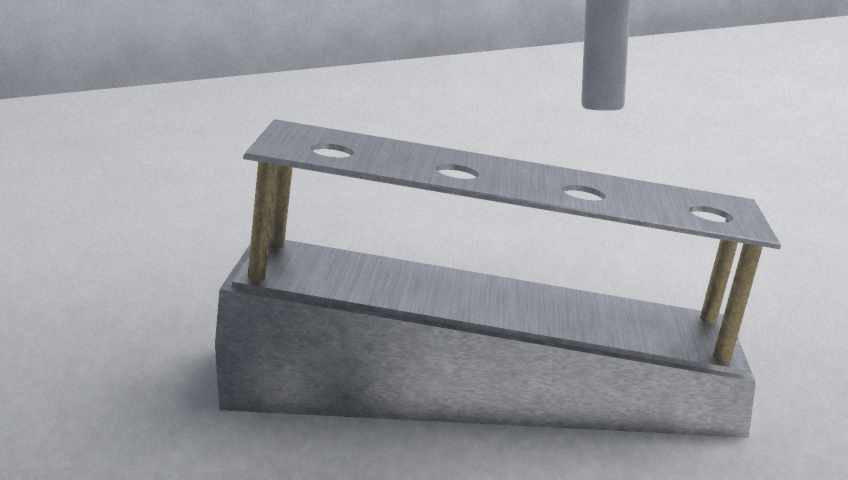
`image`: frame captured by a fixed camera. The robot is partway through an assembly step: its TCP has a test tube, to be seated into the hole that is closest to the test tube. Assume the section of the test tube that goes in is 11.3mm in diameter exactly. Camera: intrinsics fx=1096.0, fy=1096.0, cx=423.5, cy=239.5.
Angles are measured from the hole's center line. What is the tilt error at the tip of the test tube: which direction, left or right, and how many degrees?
Right, 9°

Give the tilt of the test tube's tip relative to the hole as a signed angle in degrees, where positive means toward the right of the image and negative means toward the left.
+9°

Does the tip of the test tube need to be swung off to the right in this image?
No.

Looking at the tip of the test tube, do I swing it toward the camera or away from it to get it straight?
Away

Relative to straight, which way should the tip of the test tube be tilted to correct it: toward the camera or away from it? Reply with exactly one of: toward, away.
away

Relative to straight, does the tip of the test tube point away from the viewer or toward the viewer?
toward
